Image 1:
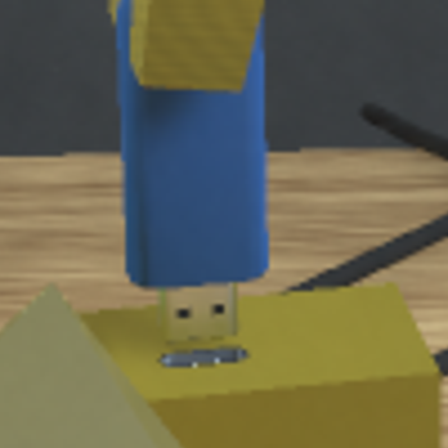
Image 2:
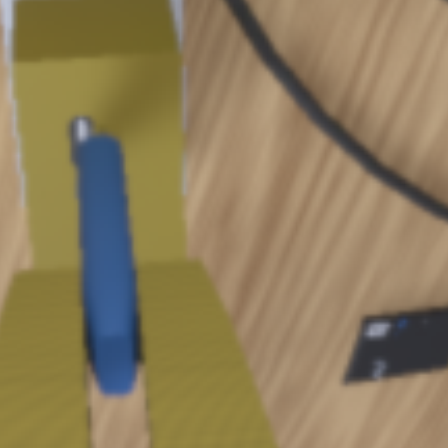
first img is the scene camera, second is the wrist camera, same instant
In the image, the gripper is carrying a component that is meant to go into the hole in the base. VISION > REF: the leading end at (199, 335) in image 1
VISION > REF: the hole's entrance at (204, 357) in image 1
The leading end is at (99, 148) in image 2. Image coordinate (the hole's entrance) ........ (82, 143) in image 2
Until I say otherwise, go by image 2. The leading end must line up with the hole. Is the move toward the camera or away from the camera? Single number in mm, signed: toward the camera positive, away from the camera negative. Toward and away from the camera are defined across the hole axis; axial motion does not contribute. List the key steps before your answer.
Image 2: leading end at (99, 148), hole at (82, 143)
Image 1: leading end at (199, 335), hole at (204, 357)
Let g be the gap along the axis, d the offset away from image 2's camera, and s the offset to the right in image 2
s ≈ 2.2 mm
In image 2 it looks 0.8 mm out along the axis: 0.57 g + 0.82 d - 0.01 s = 0.8
In image 1 it looks 2.4 mm out along the axis: 0.9 g + 0.06 d + 0.42 s = 2.4
Solving: g = 1.6 mm, d = -0.1 mm
Answer: -0.1
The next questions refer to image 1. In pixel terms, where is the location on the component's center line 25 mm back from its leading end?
(192, 114)
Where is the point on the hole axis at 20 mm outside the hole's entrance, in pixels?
(198, 181)
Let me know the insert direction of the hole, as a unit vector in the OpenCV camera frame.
[0.00, 0.90, 0.44]
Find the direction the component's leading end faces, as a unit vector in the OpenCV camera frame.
[0.00, 0.90, 0.44]
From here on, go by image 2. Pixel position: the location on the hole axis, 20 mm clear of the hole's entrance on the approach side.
(87, 232)
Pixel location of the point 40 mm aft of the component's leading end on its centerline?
(113, 350)
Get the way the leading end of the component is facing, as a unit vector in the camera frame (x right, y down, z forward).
[-0.05, -0.42, 0.91]
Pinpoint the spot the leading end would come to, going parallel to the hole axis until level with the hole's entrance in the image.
(98, 142)
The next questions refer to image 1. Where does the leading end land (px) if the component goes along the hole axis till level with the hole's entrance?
(200, 348)
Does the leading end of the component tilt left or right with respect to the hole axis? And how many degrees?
0°
